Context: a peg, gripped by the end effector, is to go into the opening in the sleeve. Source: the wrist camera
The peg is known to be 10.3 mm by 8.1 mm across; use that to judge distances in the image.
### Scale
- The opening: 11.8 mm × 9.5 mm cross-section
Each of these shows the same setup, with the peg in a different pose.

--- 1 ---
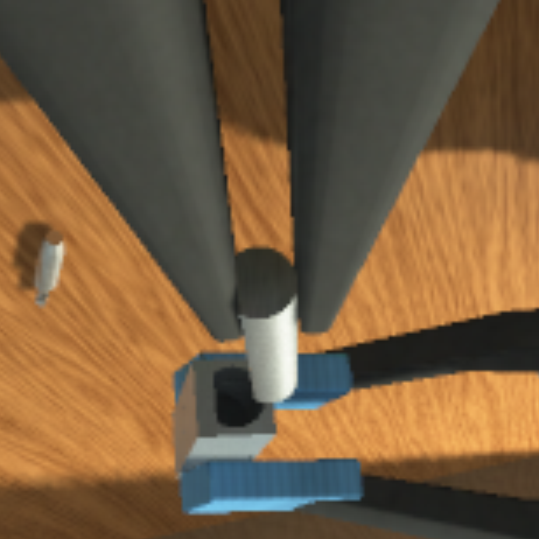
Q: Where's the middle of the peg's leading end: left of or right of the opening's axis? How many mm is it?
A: right, 5 mm

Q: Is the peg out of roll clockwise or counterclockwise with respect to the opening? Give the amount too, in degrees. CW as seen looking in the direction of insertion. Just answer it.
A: 0°

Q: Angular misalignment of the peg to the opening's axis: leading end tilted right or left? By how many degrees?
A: right, 10°

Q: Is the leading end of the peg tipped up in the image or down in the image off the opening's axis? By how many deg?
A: 0°

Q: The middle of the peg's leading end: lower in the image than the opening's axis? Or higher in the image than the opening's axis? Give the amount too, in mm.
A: higher, 1 mm
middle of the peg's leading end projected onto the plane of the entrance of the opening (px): [259, 389]

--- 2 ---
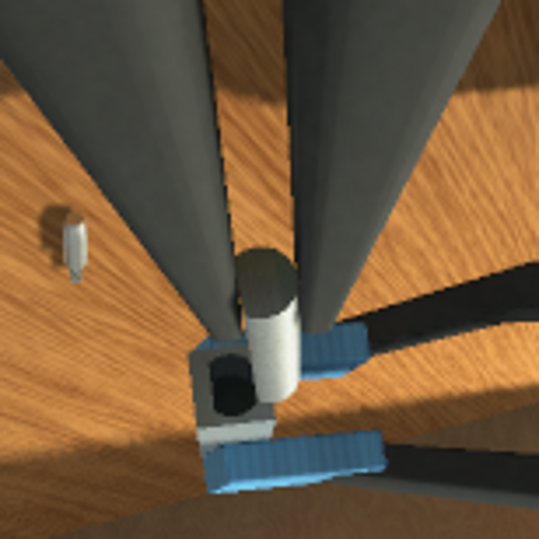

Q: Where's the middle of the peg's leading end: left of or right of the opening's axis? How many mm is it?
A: right, 7 mm

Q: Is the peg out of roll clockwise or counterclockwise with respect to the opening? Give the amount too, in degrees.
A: counterclockwise, 2°

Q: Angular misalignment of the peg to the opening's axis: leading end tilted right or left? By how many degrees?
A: right, 4°

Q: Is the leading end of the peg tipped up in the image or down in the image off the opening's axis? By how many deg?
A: down, 4°

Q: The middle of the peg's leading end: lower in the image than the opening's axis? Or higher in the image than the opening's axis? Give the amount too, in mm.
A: 0 mm
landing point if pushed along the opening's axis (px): [268, 382]

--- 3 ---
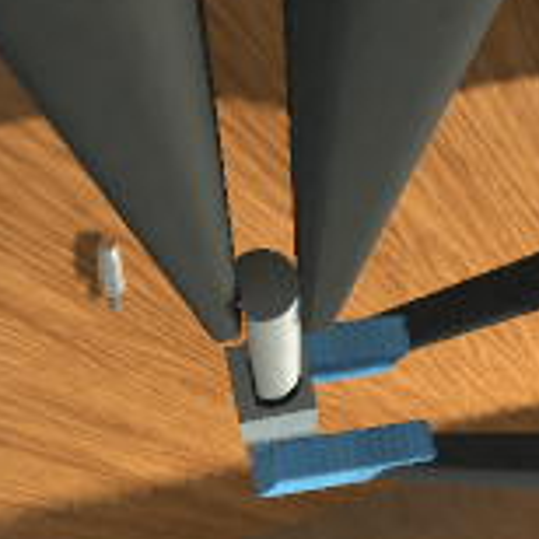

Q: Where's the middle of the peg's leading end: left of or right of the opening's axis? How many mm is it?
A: 0 mm

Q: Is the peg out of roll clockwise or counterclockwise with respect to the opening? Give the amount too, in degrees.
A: 0°

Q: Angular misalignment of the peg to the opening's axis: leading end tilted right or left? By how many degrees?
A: 0°

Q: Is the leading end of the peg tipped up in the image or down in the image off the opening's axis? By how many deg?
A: 0°

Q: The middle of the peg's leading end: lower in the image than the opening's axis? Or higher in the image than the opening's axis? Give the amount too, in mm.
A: 0 mm
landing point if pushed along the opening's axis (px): [270, 379]

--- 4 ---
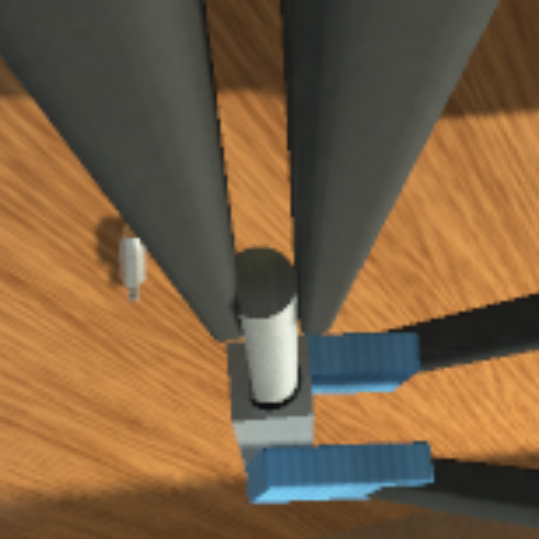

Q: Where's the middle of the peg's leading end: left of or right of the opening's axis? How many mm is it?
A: 0 mm

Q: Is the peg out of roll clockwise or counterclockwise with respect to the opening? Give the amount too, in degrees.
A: 0°

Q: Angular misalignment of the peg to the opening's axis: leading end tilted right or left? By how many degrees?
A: 0°

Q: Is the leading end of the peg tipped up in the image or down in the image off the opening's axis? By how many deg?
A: 0°

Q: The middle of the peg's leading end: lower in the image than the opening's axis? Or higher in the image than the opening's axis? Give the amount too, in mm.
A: 0 mm
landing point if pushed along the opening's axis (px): [269, 378]

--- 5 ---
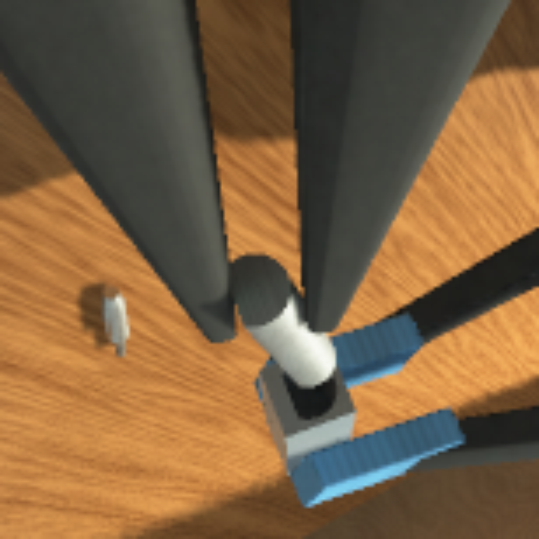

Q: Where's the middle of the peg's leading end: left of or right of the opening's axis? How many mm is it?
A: 0 mm

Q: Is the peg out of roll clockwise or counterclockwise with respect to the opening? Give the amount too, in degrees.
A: clockwise, 2°

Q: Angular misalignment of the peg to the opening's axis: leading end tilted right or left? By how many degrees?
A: right, 8°

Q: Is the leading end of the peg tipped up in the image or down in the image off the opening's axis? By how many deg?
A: up, 4°

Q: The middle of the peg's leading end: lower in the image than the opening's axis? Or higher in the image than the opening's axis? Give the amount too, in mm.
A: higher, 1 mm
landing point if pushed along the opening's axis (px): [306, 387]

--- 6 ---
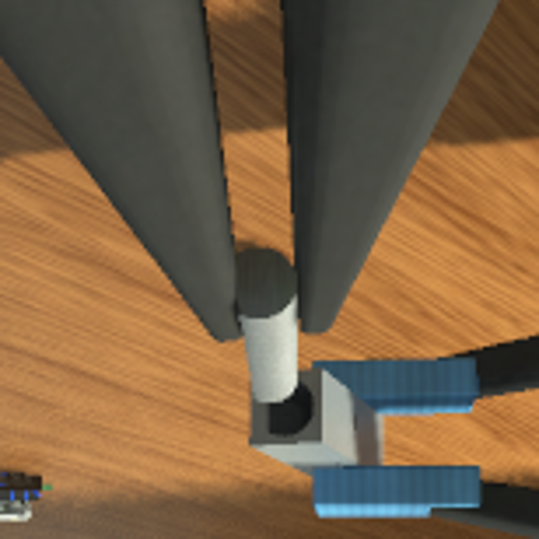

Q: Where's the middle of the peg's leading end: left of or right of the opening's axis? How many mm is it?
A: right, 4 mm

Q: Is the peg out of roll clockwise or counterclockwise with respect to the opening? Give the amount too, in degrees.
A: counterclockwise, 4°

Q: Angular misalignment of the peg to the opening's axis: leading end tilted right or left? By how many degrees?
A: left, 17°

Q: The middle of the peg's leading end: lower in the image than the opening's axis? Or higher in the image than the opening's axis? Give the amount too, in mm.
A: higher, 1 mm
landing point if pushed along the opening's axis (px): [304, 399]
